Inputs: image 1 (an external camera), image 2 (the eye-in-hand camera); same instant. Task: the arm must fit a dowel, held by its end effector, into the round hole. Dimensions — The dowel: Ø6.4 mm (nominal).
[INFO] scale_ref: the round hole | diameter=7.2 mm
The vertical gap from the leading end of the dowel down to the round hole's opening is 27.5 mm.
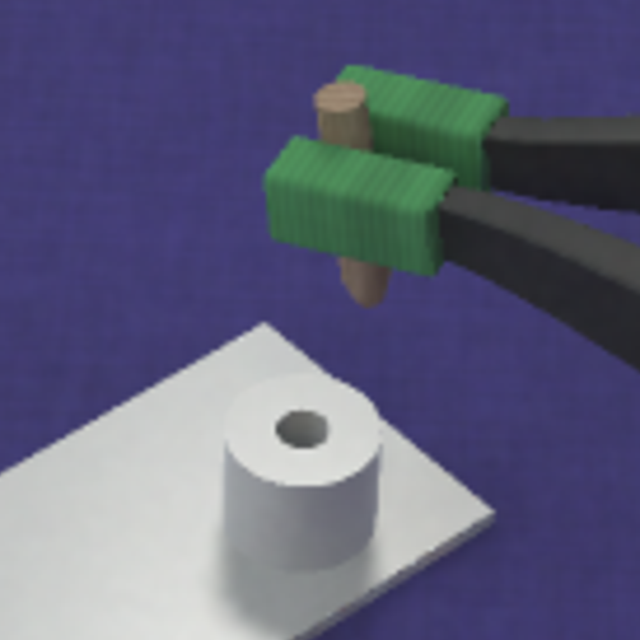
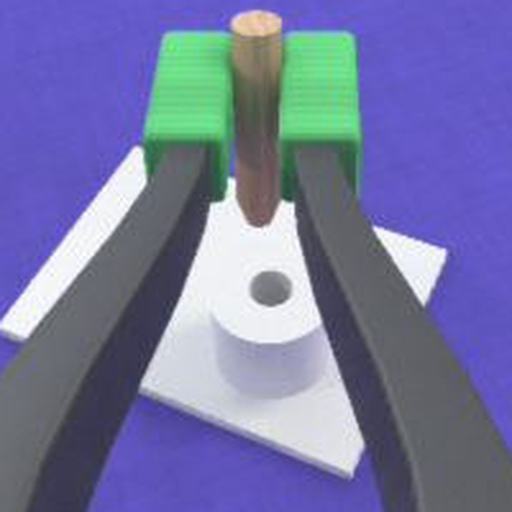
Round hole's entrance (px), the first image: (303, 429)
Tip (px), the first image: (370, 298)
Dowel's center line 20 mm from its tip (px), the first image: (351, 170)
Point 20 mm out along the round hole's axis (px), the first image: (307, 316)
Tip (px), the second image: (259, 219)
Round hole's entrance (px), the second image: (270, 288)
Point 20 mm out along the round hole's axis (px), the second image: (267, 206)
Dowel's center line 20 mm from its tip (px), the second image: (257, 99)
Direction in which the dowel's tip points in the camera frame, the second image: [0.00, 0.86, 0.52]
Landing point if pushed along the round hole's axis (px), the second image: (264, 335)
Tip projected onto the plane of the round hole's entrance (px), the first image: (362, 454)
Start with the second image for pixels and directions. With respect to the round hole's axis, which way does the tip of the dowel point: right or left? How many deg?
1° left
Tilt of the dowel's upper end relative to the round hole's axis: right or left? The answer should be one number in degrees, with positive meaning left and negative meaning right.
-1
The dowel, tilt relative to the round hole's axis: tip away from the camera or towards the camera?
Towards
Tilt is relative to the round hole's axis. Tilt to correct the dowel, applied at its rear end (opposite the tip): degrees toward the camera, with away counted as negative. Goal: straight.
10°
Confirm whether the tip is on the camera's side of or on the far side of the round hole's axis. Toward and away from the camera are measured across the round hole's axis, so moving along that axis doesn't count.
Camera's side
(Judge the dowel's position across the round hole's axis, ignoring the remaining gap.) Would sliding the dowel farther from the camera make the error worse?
No
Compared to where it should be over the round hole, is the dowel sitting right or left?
left
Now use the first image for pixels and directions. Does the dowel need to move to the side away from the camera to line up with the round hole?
Yes
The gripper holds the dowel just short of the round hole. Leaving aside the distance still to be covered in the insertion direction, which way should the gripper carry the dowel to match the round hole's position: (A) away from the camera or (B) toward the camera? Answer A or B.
A
